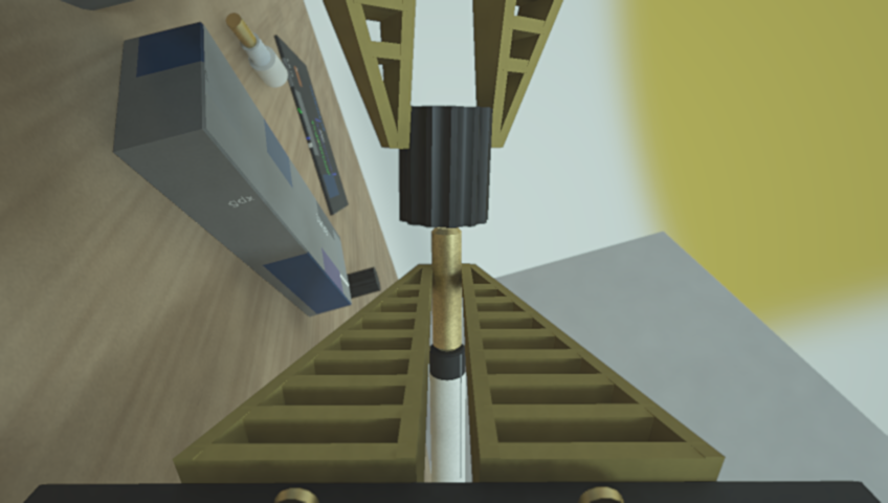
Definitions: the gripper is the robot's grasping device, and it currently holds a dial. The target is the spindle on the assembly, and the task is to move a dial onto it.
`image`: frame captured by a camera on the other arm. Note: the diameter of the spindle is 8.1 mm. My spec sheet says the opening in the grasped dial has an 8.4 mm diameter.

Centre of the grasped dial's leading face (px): x=443, y=219
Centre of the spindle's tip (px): x=446, y=226
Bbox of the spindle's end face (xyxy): [435, 224, 456, 228]
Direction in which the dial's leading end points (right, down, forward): [-0.02, 0.97, 0.26]
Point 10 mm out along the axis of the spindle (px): x=446, y=187
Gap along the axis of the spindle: 6.2 mm
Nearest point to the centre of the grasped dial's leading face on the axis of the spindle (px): x=446, y=202
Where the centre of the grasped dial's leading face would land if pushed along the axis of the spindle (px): x=443, y=247
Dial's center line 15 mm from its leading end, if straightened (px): x=442, y=145

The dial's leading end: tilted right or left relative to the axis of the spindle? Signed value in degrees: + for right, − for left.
-1.4

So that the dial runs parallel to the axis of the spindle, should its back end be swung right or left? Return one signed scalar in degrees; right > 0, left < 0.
-1.4

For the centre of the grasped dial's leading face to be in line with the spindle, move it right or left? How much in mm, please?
0.6 mm right

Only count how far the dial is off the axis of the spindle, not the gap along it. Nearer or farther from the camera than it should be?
nearer

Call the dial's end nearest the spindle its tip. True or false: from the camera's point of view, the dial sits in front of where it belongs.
True

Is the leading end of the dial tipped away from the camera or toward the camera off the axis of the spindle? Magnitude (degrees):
1.0° toward
